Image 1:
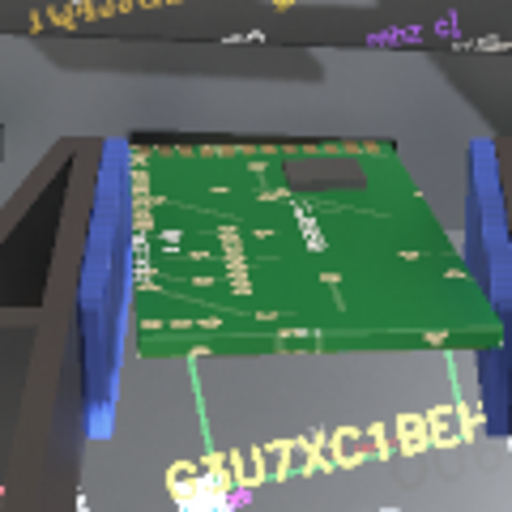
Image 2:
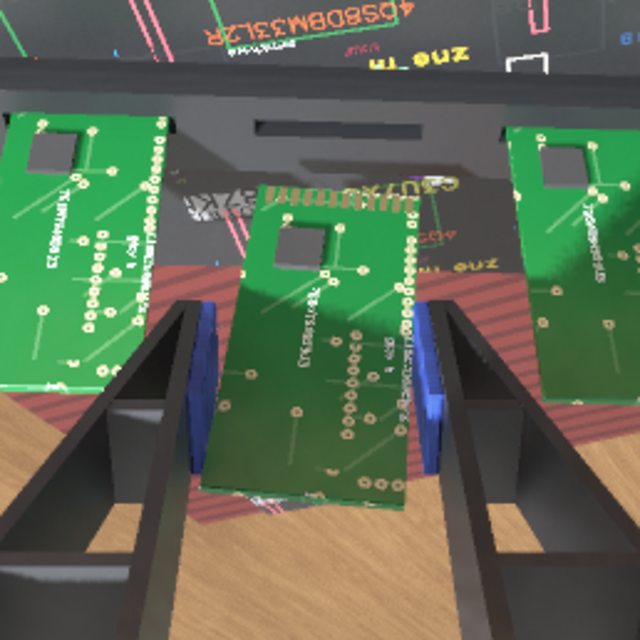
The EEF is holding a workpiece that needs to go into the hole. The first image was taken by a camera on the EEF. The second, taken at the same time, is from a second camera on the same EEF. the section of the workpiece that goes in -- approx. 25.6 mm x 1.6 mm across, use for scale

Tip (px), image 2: (339, 193)

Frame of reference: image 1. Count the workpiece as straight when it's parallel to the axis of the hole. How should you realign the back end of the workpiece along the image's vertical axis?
Tilt it up

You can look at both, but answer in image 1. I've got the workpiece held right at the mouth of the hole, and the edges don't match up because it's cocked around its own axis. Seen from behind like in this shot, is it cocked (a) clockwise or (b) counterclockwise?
b

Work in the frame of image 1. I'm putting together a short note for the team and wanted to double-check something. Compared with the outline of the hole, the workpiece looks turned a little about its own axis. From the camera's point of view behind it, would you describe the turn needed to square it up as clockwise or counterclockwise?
Clockwise
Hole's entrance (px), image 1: (260, 153)
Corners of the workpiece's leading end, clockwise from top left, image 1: (126, 146), (389, 142), (388, 158), (127, 162)
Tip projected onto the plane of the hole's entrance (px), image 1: (260, 139)
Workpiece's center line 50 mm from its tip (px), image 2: (306, 462)
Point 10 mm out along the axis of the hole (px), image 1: (259, 164)
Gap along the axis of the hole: 12.3 mm
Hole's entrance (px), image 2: (338, 130)

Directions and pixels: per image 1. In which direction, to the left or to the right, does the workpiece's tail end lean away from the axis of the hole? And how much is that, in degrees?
Right, 5.6 degrees
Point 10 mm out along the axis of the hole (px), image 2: (339, 176)
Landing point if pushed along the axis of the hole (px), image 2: (338, 136)
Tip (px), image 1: (258, 152)

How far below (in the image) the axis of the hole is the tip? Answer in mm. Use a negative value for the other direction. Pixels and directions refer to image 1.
-1.5

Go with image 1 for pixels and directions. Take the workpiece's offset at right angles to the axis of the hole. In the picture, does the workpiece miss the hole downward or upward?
It misses upward in the picture.
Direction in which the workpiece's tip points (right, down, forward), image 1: [-0.10, -0.14, 0.98]
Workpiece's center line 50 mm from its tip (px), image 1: (314, 318)

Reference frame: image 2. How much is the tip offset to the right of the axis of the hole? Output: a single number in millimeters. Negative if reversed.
0.0

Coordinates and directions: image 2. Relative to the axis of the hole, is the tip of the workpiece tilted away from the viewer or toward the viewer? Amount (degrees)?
Away, 7.7 degrees

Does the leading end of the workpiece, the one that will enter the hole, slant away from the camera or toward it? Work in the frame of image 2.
away
